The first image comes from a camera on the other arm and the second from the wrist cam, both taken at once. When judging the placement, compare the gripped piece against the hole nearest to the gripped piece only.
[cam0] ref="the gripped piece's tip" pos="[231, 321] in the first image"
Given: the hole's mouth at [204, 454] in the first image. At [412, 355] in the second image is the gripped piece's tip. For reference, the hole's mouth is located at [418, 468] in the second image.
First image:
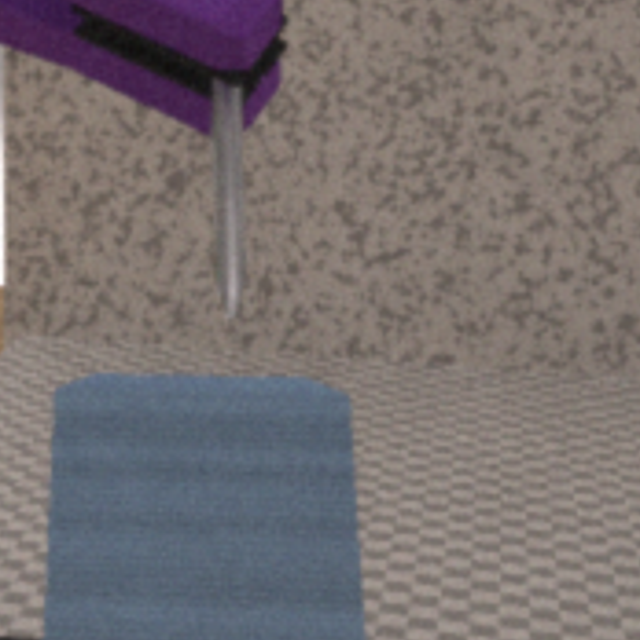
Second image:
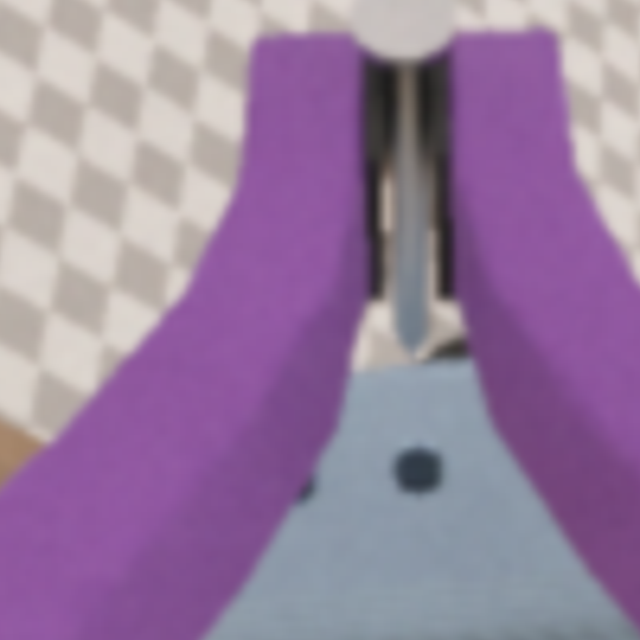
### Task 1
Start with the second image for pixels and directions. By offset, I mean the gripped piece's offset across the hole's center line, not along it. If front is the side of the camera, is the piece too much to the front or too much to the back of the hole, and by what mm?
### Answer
Too much to the back, 2 mm.
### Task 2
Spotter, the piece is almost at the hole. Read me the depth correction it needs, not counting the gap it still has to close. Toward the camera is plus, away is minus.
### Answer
+2 mm
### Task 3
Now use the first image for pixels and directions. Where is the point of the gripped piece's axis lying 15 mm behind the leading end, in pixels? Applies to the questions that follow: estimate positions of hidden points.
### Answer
[227, 161]
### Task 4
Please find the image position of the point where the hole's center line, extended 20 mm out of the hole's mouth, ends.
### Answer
[201, 224]
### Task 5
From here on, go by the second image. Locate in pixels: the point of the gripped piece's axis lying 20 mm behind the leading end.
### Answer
[408, 184]
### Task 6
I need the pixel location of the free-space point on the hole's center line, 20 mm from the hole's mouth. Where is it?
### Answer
[415, 316]
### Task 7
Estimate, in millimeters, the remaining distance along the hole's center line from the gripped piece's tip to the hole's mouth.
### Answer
11 mm
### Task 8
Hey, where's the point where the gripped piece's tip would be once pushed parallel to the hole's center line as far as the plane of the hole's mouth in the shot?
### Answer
[414, 437]
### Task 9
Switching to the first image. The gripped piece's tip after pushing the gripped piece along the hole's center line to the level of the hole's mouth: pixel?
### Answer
[233, 455]
